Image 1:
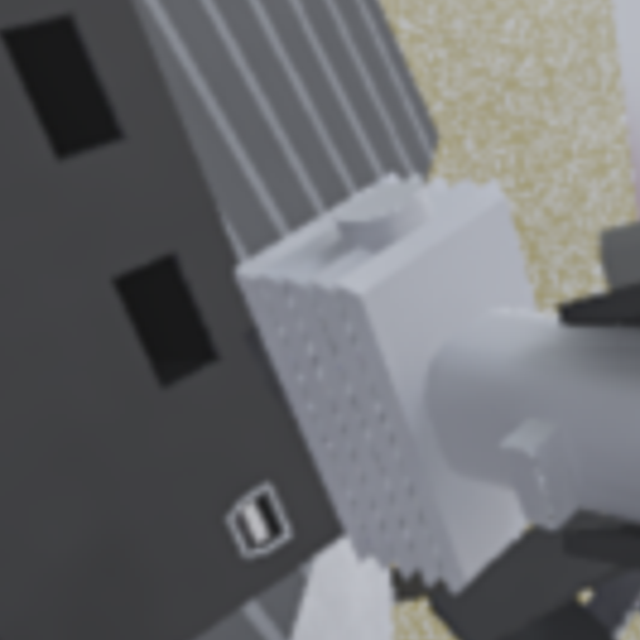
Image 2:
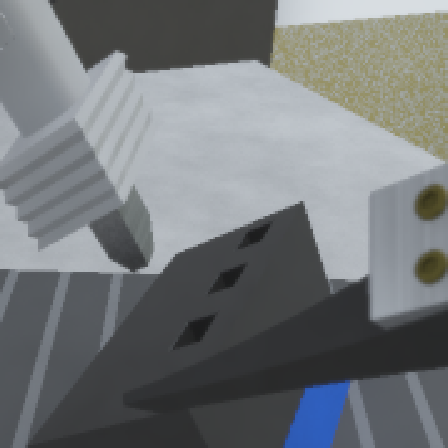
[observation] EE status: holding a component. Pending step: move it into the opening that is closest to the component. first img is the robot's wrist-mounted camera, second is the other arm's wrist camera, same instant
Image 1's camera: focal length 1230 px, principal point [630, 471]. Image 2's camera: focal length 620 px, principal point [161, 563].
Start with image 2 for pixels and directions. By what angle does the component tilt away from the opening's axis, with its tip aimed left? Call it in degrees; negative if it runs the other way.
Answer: -4
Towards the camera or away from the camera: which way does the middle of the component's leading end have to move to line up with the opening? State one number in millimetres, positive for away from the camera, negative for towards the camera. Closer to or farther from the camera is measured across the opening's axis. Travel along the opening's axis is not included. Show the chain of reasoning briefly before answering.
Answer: Image 2: tip at [143, 260], opening at [193, 331]
Image 1: tip at [267, 352], opening at [168, 321]
Let g be the gap along the axis, d the offset away from image 2's camera, and s the offset to the right in image 2
s ≈ -4.3 mm
In image 2 it looks 23.3 mm out along the axis: 0.95 g + 0.32 d = 23.3
In image 1 it looks 12.4 mm out along the axis: 0.5 g - 0.65 d + 0.56 s = 12.4
Solving: g = 25.6 mm, d = -3.1 mm
Answer: 3.1
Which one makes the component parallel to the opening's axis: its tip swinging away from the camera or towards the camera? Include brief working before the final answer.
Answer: If it were straight, the component would be seen about 78° from end-on
It's seen about 70° from end-on
Its rear end leans 78 - 70 = 8° towards the camera, so its tip points away from the camera
Answer: Towards
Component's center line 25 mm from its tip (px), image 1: [392, 376]
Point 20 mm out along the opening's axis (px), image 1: [244, 315]
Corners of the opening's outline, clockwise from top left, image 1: [112, 279], [174, 253], [220, 359], [163, 389]
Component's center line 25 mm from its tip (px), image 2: [94, 175]
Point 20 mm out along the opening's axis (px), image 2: [164, 269]
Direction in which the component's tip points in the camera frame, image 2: [0.50, 0.56, 0.66]
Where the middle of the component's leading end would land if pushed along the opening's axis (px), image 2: [182, 341]
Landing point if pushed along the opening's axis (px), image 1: [169, 355]
